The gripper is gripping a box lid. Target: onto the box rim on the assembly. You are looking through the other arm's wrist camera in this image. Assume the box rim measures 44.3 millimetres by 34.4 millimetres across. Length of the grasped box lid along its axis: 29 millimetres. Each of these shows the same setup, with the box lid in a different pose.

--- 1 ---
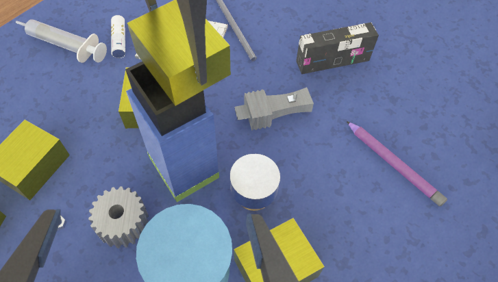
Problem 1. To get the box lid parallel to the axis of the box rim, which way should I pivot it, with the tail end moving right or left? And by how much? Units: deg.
1 degree right
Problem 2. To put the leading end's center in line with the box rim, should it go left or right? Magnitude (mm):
14 mm left
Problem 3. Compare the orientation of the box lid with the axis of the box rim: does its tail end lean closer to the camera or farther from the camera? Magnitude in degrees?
2 degrees closer
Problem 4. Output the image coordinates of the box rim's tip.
x=163, y=79
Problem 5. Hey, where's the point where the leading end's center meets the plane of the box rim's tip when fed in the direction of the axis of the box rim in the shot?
x=183, y=70
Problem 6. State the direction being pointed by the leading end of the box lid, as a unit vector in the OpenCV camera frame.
[0.03, 0.52, 0.85]
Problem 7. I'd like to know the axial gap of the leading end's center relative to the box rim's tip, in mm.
7

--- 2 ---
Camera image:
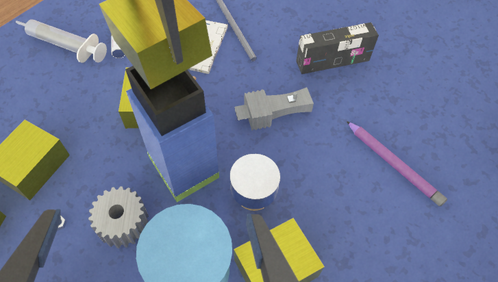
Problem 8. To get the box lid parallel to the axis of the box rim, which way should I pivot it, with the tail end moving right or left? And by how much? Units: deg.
4 degrees right
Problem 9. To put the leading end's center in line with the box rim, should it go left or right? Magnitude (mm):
3 mm left
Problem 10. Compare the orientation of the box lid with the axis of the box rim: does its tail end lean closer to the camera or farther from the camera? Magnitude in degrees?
5 degrees farther
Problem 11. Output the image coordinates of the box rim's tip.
x=163, y=79
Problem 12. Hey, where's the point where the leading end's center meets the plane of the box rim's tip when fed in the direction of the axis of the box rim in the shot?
x=168, y=77
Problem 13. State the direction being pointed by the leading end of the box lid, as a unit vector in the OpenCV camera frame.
[0.12, 0.60, 0.79]
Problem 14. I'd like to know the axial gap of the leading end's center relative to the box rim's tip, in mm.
28

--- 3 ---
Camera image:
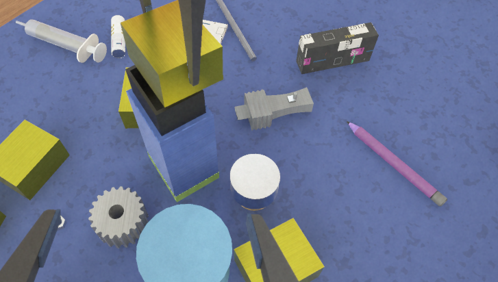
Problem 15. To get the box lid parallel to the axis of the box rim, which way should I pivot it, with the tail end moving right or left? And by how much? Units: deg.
2 degrees left
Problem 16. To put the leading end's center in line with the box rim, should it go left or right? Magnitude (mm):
9 mm left
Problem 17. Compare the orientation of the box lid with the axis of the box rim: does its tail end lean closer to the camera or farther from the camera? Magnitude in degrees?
3 degrees farther
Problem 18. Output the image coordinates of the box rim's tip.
x=163, y=79
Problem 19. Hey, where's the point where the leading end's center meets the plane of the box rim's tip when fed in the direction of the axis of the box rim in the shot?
x=176, y=76
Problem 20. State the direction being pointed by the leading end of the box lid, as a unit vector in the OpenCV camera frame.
[0.01, 0.60, 0.80]
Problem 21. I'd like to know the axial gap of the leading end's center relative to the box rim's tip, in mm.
9

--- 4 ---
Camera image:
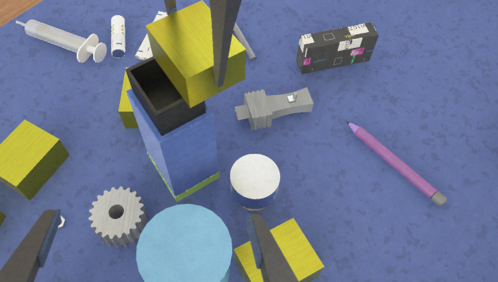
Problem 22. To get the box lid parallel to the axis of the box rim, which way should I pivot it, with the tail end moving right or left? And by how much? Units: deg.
0 degrees
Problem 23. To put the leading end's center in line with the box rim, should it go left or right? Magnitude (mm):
24 mm left
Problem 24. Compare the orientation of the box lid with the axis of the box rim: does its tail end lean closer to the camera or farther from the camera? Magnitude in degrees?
0 degrees
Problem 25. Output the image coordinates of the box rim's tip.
x=163, y=79
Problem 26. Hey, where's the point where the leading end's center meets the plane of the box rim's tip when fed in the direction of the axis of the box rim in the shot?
x=198, y=69
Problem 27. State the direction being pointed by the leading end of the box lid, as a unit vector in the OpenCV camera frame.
[0.03, 0.55, 0.83]
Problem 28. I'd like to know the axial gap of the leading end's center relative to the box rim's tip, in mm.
2

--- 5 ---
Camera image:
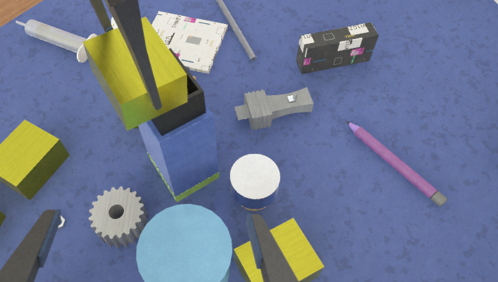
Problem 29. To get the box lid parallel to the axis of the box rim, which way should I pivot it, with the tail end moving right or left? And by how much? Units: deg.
4 degrees left
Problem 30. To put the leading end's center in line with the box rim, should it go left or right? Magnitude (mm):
16 mm right
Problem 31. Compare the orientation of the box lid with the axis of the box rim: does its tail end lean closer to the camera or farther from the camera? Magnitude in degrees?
3 degrees closer
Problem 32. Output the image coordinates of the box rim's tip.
x=163, y=79
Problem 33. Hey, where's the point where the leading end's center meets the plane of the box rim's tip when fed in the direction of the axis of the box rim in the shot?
x=140, y=92
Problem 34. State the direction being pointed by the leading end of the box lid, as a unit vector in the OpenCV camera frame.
[-0.05, 0.52, 0.85]
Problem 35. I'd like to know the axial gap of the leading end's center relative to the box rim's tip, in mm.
6

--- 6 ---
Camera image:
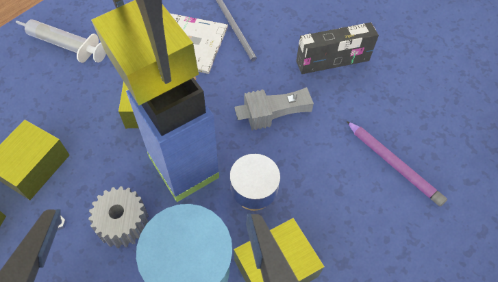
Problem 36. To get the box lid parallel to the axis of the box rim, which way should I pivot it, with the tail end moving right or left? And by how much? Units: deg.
2 degrees right
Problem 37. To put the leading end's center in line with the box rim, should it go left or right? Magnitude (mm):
5 mm right
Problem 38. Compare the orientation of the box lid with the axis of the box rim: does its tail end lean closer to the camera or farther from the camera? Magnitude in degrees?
0 degrees
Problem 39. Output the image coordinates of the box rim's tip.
x=163, y=79
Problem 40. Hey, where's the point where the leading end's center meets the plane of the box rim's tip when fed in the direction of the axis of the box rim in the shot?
x=154, y=78
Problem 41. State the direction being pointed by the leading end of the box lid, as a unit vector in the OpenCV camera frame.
[0.07, 0.54, 0.84]
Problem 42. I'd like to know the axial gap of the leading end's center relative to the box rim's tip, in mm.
15

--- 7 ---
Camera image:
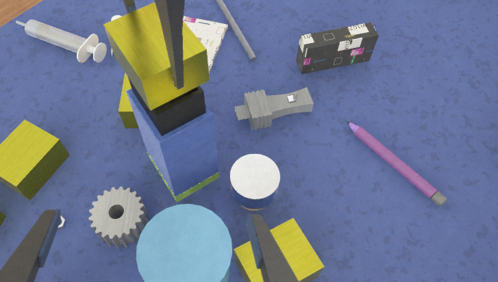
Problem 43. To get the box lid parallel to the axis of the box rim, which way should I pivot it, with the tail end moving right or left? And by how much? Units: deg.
0 degrees
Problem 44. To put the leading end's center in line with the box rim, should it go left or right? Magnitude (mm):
0 mm
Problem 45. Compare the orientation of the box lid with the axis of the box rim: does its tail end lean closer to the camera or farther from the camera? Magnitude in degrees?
0 degrees
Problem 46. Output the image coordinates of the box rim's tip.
x=163, y=79
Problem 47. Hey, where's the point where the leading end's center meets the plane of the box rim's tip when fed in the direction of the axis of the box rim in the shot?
x=163, y=79
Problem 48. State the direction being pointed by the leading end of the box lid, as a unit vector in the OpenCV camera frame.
[0.03, 0.55, 0.83]
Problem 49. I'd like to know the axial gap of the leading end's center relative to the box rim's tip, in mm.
12

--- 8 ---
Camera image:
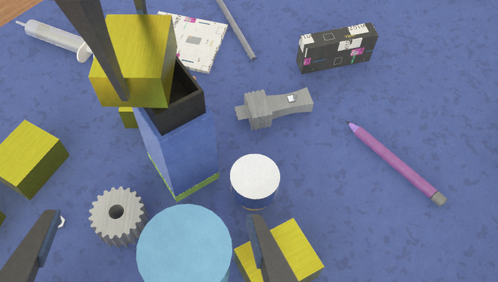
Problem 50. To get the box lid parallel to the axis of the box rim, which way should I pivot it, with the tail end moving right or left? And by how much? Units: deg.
0 degrees
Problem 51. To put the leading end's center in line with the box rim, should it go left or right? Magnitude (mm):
13 mm right
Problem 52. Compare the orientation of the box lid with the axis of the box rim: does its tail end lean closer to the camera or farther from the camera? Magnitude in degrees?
1 degree farther
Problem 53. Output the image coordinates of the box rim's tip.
x=163, y=79
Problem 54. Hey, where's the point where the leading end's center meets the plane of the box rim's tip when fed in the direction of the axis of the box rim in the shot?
x=143, y=80
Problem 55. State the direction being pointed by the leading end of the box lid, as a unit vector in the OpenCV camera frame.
[0.04, 0.57, 0.82]
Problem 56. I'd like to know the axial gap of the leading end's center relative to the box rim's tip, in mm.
5
